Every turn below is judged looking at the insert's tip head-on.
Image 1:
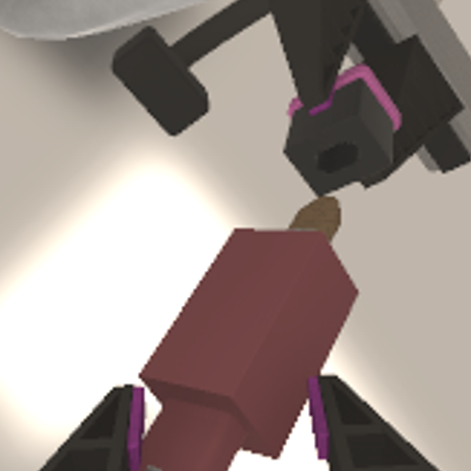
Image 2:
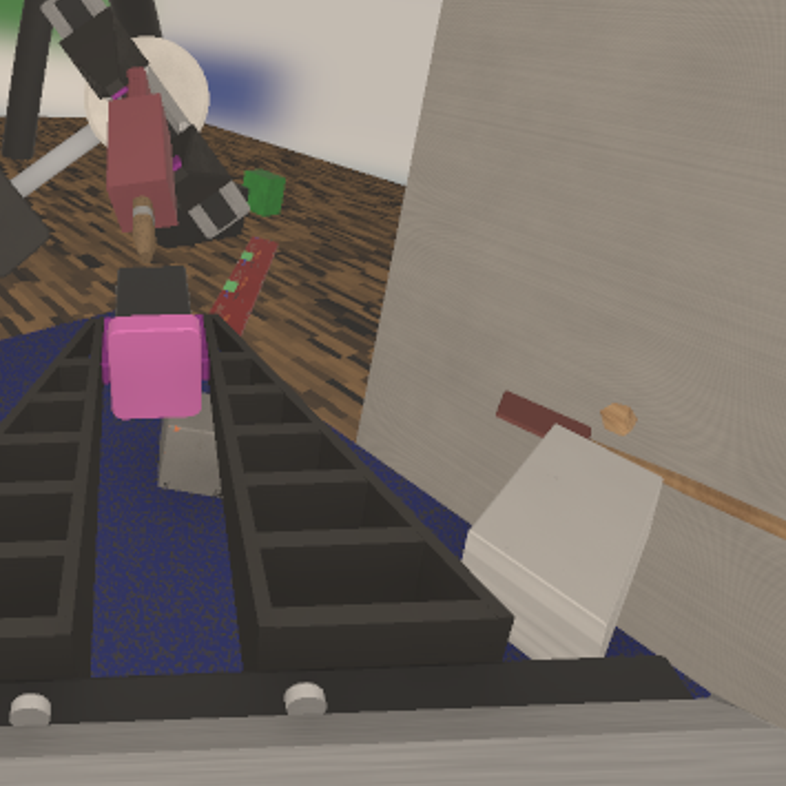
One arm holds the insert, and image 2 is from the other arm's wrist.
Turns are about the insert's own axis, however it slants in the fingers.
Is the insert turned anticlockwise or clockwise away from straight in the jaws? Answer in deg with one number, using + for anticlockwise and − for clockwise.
-31
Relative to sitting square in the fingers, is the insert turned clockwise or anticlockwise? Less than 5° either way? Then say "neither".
Clockwise
